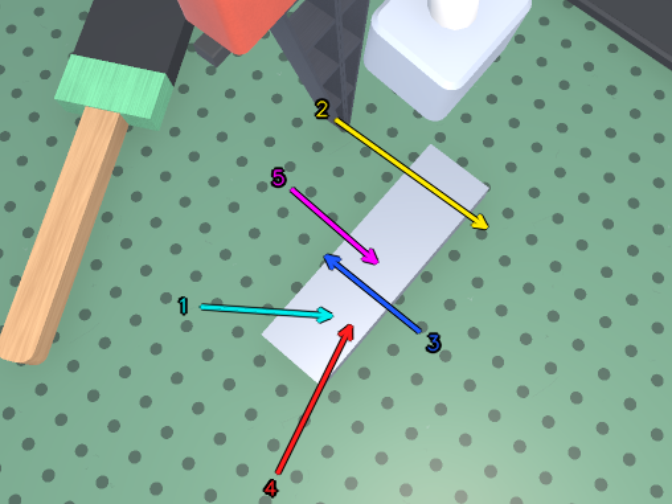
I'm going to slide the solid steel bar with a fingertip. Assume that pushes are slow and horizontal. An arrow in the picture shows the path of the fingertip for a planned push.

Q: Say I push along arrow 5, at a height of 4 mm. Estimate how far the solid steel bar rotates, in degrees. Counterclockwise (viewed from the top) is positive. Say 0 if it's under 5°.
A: 0
